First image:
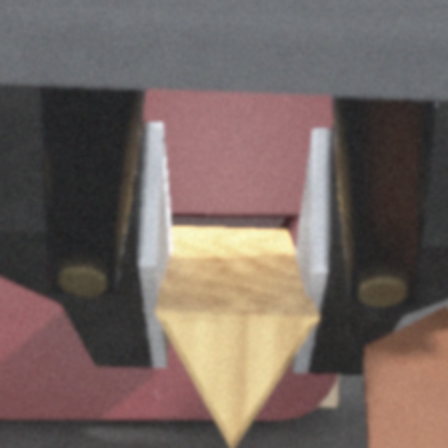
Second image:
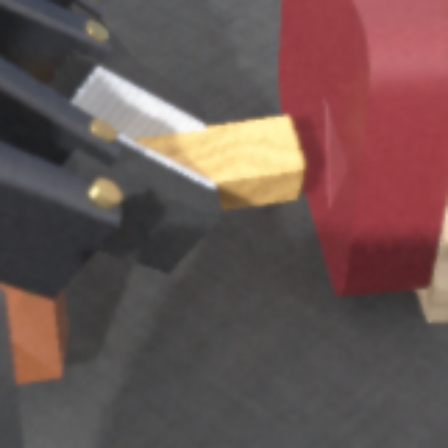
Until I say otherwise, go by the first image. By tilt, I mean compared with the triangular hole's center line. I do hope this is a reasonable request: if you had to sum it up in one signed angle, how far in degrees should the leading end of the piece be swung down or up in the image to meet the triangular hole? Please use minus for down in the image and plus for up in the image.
-5.2°

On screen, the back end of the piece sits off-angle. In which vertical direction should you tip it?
Up

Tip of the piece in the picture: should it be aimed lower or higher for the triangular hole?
lower
